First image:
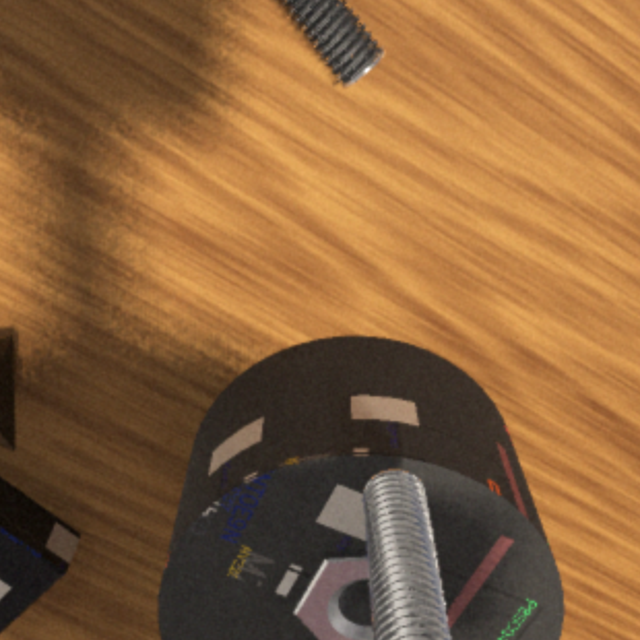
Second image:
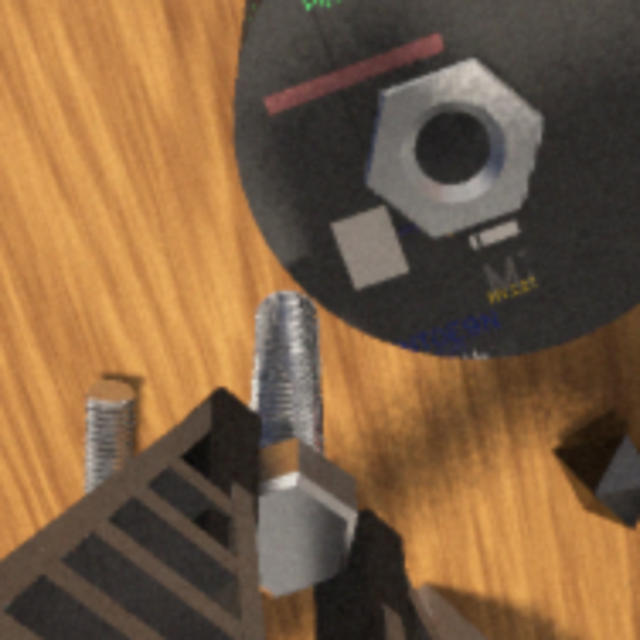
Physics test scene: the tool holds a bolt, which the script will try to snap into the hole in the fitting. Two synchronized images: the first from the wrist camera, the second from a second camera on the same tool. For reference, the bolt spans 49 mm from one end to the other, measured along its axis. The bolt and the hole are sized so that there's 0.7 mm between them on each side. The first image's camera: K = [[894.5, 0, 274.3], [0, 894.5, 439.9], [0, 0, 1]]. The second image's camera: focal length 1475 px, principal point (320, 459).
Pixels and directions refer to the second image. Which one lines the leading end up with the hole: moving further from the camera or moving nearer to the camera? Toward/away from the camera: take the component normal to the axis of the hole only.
nearer

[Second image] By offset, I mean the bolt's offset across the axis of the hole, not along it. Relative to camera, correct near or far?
Near

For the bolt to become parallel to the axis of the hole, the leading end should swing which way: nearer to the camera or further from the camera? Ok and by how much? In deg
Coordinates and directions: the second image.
0 degrees

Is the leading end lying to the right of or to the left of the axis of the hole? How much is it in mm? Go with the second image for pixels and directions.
left, 22 mm
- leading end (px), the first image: (393, 493)
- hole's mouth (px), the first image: (369, 610)
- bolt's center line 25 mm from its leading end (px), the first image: (410, 630)
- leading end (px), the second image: (287, 318)
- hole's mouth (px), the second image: (453, 152)
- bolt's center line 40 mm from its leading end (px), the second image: (286, 492)
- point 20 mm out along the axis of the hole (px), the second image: (470, 214)
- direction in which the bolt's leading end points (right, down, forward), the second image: [-0.01, -0.51, 0.86]
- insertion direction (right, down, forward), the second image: [-0.01, -0.51, 0.86]
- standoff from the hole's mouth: 8 mm
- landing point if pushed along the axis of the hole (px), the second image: (287, 290)
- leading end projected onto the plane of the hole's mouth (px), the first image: (389, 459)

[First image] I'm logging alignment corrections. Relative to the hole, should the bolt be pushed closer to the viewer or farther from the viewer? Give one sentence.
It should be pushed farther from the viewer.

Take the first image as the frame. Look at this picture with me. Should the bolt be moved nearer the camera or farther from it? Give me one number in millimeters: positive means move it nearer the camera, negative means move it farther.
-27 mm
